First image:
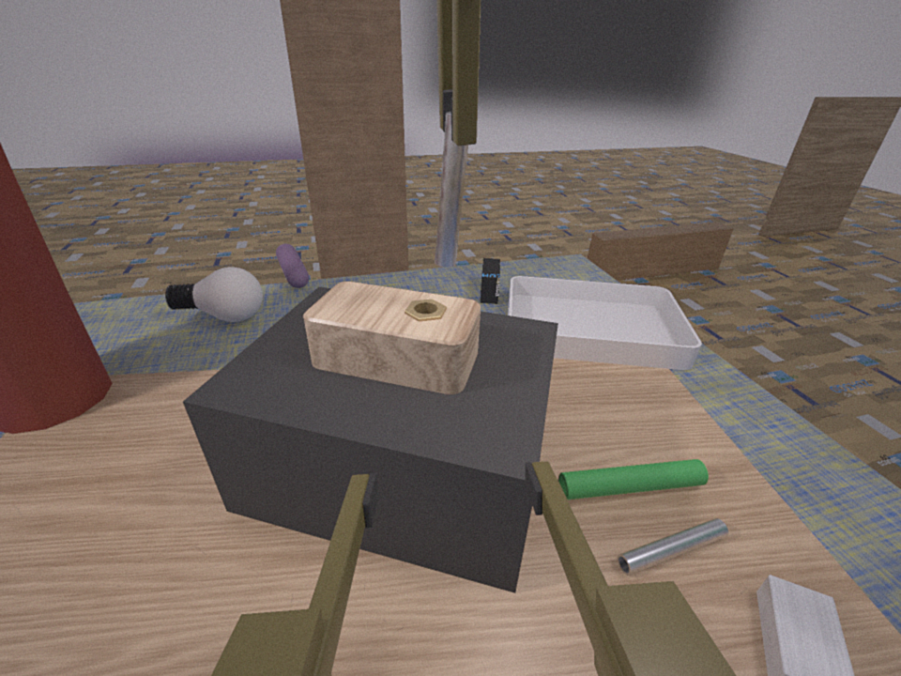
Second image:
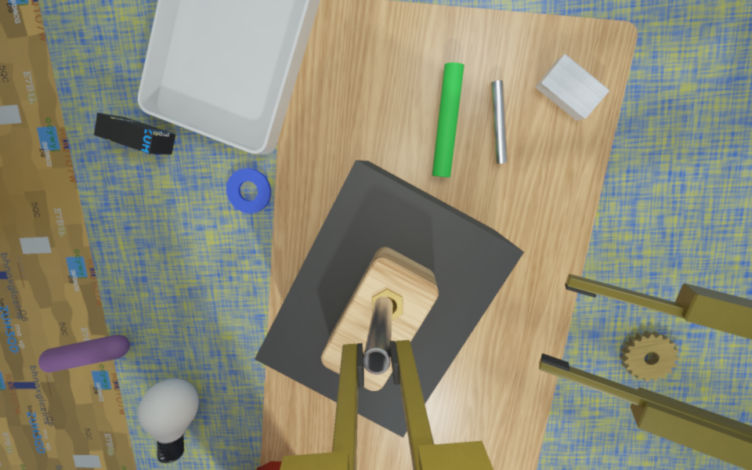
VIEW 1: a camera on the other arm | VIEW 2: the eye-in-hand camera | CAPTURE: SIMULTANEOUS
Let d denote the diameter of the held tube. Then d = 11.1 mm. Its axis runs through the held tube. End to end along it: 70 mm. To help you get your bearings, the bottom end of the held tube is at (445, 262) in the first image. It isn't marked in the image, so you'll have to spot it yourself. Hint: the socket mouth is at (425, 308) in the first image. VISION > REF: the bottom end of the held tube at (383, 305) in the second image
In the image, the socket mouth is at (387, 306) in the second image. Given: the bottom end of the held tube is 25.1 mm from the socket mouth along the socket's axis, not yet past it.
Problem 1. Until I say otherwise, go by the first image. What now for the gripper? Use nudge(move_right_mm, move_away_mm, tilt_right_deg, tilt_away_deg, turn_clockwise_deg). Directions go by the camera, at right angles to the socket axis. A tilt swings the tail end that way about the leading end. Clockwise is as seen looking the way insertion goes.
nudge(-10.1, -3.3, -4, 1, 0)
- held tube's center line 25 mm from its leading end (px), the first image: (449, 215)
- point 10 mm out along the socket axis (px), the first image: (425, 291)
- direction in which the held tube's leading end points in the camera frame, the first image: [-0.09, 0.83, 0.55]
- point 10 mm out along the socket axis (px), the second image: (386, 312)
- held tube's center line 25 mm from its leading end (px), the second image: (381, 321)
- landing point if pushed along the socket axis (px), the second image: (385, 290)
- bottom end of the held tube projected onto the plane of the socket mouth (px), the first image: (444, 305)

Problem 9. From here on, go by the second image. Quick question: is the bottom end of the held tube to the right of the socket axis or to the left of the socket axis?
left

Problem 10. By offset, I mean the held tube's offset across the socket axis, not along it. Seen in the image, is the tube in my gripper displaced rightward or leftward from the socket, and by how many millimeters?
Leftward, 2.6 mm
